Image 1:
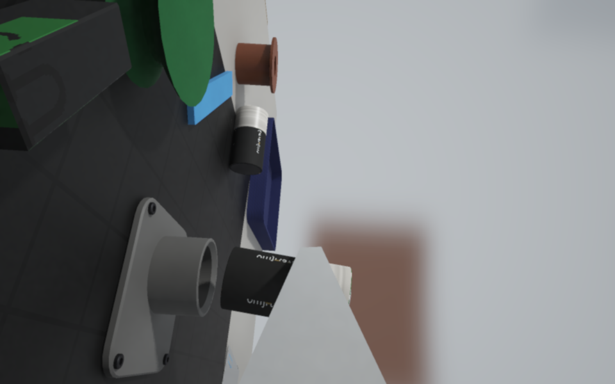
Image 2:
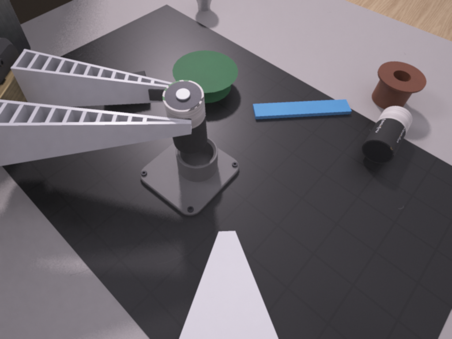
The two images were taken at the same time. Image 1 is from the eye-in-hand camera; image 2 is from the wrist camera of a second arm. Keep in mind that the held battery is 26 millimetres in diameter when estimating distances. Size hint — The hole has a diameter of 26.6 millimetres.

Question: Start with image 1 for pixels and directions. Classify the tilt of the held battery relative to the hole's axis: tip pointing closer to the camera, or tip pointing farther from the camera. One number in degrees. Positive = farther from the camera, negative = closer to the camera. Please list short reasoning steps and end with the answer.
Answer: If it were straight, the held battery would be seen about 79° from end-on
It's seen about 81° from end-on
Its tail end leans 81 - 79 = 2° farther from the camera, so its tip points closer to the camera
Answer: -2
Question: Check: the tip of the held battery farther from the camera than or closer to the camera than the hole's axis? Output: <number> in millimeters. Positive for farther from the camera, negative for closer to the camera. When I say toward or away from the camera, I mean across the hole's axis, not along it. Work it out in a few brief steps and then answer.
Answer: Image 1: tip at (228, 277), hole at (208, 276)
Image 2: tip at (190, 139), hole at (196, 150)
Let g be the gap along the axis, d the offset away from image 1's camera, and s the offset downward in image 1
s ≈ -0.5 mm
In image 1 it looks 8.2 mm out along the axis: 0.97 g + 0.23 d = 8.2
In image 2 it looks -4.3 mm across the axis (right is positive): 0.82 d - 0.58 s = -4.3
Solving: g = 9.8 mm, d = -5.6 mm
Answer: -5.6
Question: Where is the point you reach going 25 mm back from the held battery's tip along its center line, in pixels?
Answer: (287, 287)
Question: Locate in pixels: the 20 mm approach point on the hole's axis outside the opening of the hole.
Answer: (254, 279)
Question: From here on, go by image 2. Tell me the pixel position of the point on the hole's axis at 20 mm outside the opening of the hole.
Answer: (195, 133)
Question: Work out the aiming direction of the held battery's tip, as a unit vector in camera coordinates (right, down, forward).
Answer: [0.00, 0.47, 0.88]
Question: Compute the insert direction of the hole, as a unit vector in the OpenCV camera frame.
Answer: [-0.03, 0.57, 0.82]
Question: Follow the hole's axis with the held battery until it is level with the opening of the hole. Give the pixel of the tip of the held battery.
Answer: (191, 147)
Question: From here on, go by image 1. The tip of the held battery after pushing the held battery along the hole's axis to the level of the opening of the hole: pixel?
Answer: (205, 275)
